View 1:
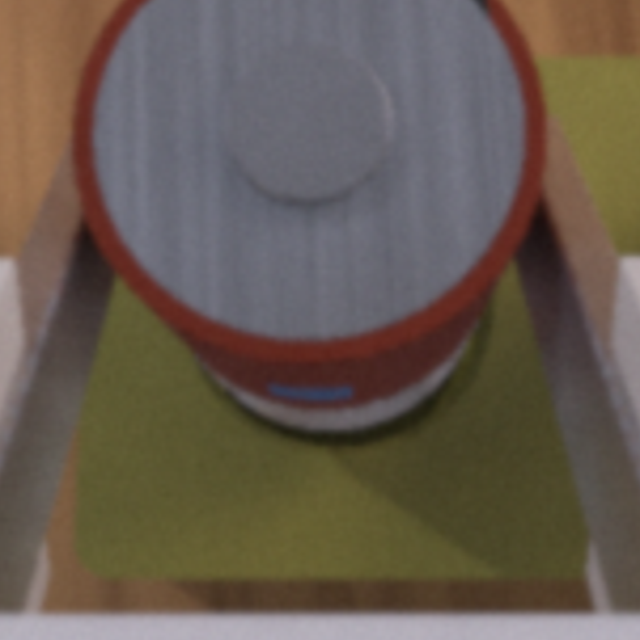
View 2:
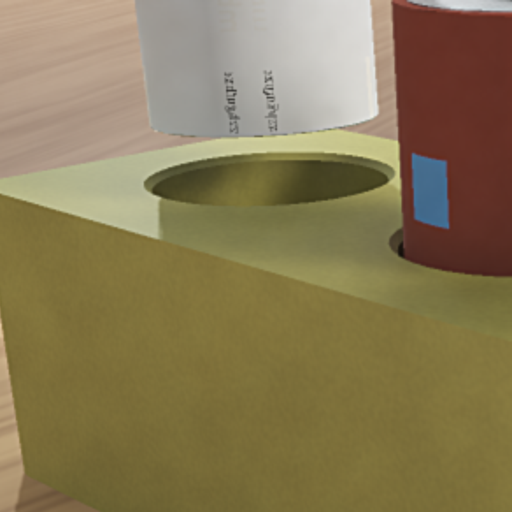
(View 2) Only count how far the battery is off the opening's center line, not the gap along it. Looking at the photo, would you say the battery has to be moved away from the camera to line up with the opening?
No
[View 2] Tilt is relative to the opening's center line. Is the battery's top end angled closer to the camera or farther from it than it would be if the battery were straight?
It's angled farther from the camera.
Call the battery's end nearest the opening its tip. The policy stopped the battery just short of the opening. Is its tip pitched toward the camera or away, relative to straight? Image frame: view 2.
Its tip is pitched toward the camera.
